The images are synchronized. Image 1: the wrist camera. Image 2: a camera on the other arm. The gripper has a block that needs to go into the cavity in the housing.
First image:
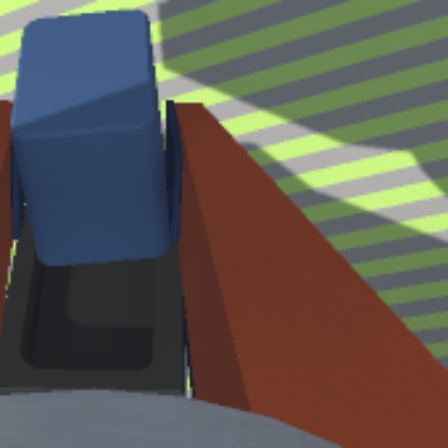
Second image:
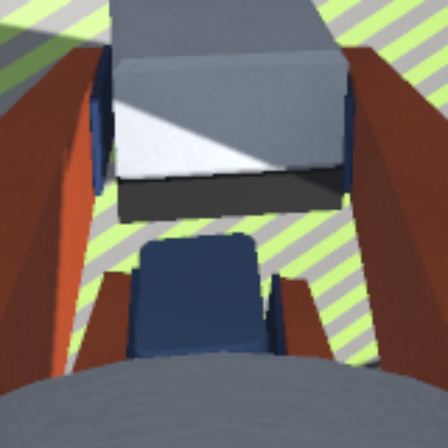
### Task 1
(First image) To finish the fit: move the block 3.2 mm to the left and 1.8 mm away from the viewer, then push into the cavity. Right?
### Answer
No. Swing the block's tail end 3° to the right and 2° toward the viewer, pivoting on its leading end. Twist it 4° clockwise, as seen from its tail end. Then make that move, and push it straight in.
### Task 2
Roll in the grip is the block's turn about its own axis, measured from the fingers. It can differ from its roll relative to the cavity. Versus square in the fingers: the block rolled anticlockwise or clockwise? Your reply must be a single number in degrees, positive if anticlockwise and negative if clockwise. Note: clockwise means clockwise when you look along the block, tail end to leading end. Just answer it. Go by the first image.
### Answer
0
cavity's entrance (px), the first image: (95, 288)
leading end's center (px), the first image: (104, 194)
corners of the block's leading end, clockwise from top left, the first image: (50, 142), (159, 131), (167, 256), (40, 267)
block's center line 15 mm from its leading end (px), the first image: (93, 125)
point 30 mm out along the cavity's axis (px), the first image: (83, 167)
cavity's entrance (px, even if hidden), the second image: (216, 150)
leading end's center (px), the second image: (198, 287)
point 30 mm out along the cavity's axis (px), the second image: (217, 305)
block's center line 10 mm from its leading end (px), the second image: (202, 335)
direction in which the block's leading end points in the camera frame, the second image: [-0.05, -0.93, -0.36]
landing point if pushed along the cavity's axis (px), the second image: (196, 155)
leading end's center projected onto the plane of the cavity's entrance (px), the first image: (112, 294)
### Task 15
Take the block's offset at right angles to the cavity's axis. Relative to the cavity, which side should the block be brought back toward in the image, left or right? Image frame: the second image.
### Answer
Right
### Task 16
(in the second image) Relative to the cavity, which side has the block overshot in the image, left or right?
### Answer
Left
